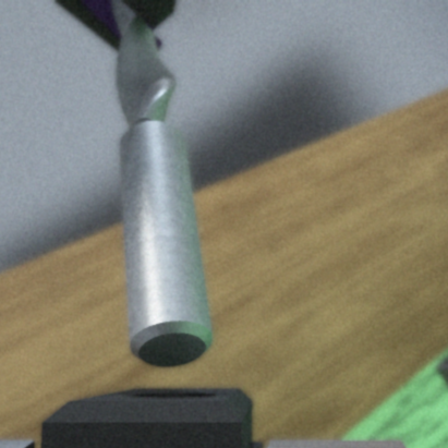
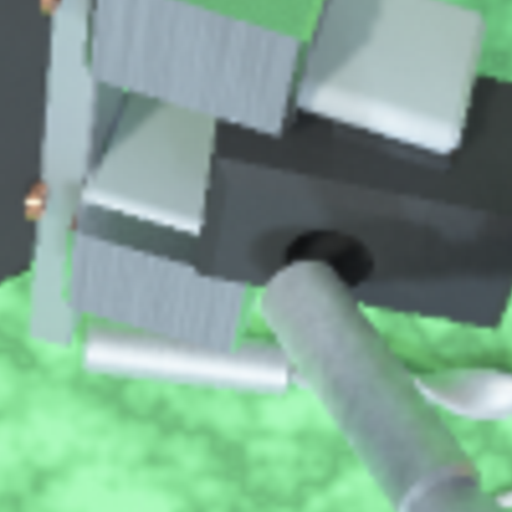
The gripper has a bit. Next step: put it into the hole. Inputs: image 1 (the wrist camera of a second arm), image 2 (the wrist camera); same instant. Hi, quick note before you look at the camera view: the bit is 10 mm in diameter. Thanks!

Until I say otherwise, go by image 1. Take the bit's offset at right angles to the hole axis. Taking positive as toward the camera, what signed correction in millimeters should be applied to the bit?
-3.6 mm
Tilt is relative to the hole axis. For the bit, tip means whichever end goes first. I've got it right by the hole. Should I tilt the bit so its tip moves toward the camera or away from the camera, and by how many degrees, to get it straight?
Tip away from the camera, 30.0°
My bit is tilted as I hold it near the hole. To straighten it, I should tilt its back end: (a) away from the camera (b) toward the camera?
b
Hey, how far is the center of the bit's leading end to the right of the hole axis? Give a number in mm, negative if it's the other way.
-0.5
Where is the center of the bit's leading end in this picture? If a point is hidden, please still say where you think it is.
(172, 350)
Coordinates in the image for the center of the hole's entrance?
(175, 394)
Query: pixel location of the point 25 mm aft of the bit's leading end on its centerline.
(157, 197)
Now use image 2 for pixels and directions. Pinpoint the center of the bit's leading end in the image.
(295, 289)
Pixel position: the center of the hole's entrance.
(328, 261)
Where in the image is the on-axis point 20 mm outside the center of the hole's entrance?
(317, 393)
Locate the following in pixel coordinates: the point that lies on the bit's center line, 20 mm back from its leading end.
(374, 401)
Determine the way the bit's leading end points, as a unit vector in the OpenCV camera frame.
[-0.53, -0.69, 0.49]
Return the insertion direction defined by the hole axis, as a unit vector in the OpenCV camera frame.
[-0.03, -0.83, 0.56]
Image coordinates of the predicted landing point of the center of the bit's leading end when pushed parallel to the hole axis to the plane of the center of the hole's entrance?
(298, 255)
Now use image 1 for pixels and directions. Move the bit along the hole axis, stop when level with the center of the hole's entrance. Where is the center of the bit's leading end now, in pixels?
(171, 396)
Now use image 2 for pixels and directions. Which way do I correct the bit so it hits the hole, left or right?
right
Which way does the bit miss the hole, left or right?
left
